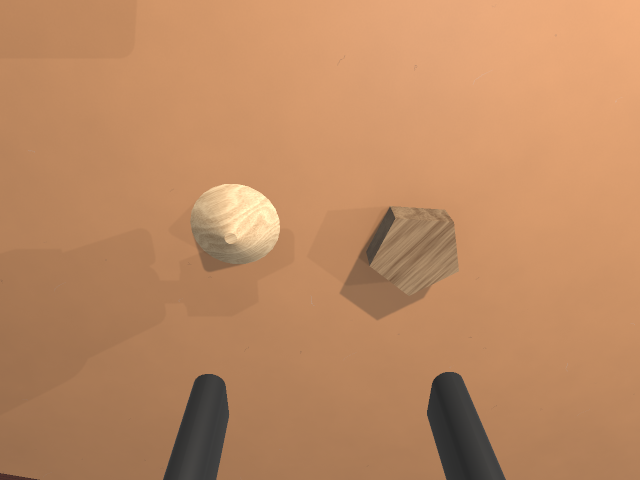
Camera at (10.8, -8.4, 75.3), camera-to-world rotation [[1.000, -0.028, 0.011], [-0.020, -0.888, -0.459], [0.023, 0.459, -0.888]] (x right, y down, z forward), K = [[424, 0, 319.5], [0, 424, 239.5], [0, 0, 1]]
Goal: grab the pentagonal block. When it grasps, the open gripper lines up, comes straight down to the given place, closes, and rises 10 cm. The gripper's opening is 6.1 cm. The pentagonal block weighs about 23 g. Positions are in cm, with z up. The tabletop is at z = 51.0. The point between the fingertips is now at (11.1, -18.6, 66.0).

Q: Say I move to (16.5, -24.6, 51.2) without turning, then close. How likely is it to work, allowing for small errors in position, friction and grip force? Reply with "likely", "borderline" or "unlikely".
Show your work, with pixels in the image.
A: Open fingertips: (356, 286) and (445, 286)
Their height above the table: 0.2 cm
Way in: clear.
The fingers overlap it by 1.6 cm from their tips.
They meet a corner or a slope.
That's too steep for friction to hold.
Answer: unlikely

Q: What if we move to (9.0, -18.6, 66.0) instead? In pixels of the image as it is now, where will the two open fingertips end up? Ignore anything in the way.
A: (158, 399) and (360, 397)

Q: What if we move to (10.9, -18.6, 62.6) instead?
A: (239, 325) and (401, 324)

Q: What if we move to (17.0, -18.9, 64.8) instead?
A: (414, 370) and (595, 368)
